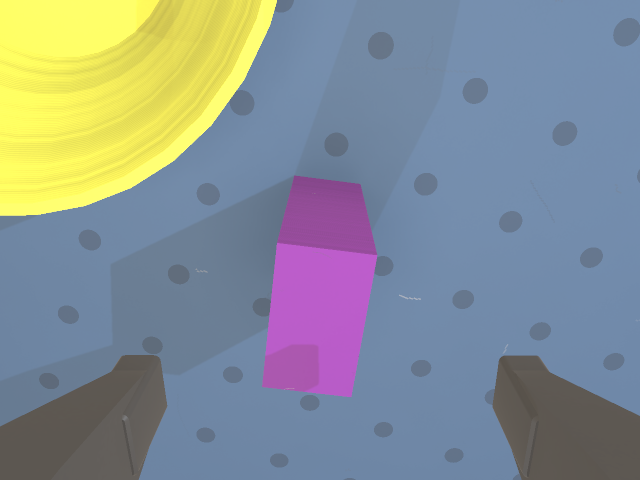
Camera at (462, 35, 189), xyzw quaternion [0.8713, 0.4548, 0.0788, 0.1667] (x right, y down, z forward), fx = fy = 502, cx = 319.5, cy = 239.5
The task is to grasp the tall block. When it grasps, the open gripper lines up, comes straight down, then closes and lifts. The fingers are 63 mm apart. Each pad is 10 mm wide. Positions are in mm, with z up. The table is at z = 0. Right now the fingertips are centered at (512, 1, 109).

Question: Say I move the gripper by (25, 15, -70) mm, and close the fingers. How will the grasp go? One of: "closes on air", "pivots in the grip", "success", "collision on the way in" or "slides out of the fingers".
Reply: collision on the way in

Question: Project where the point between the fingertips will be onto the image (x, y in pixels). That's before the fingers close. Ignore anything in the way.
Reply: (408, 279)

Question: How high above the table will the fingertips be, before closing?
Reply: 40 mm
